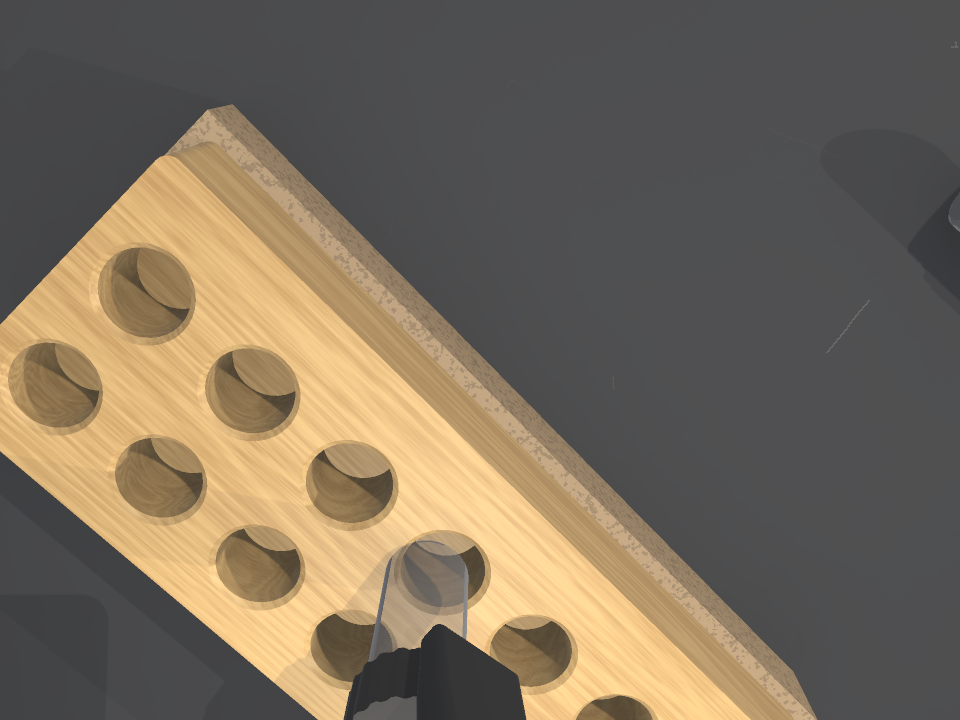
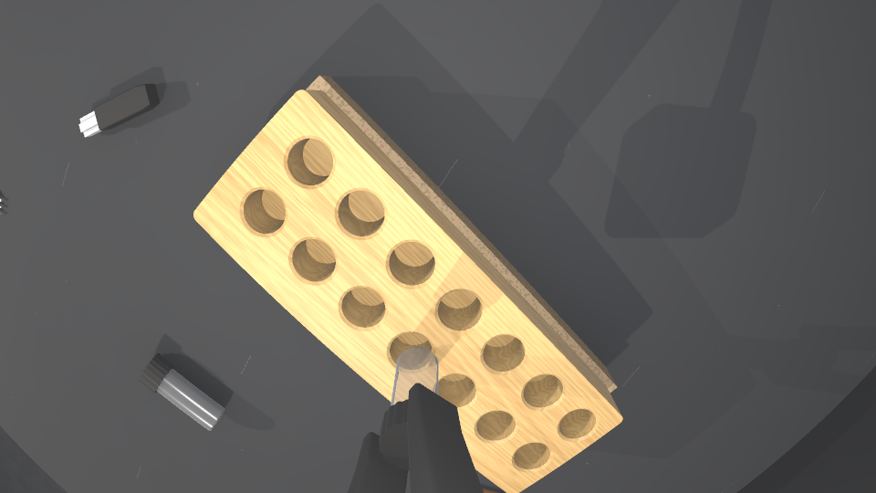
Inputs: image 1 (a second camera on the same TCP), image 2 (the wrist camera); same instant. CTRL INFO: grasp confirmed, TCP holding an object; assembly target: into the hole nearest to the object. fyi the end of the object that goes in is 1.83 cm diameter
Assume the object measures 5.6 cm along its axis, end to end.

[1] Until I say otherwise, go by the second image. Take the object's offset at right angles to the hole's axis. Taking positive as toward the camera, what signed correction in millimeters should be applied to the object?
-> +2 mm

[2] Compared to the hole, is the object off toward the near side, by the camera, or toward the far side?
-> Toward the far side, 2 mm.

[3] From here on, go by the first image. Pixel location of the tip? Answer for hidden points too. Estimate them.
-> x=426, y=575

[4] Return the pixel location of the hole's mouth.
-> x=442, y=573

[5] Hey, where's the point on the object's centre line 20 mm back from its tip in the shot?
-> x=421, y=627

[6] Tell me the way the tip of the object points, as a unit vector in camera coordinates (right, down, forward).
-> [0.00, -0.30, 0.95]

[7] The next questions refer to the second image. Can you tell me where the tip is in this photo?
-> x=417, y=363

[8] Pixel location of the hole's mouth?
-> x=410, y=353

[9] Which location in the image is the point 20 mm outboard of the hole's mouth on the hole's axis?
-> x=408, y=377

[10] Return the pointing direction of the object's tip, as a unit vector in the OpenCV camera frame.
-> [0.00, -0.30, 0.95]

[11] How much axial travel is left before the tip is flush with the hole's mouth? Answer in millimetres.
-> 5 mm

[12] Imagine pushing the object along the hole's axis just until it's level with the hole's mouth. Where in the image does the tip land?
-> x=418, y=357

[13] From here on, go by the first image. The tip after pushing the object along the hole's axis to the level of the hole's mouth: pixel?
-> x=428, y=563
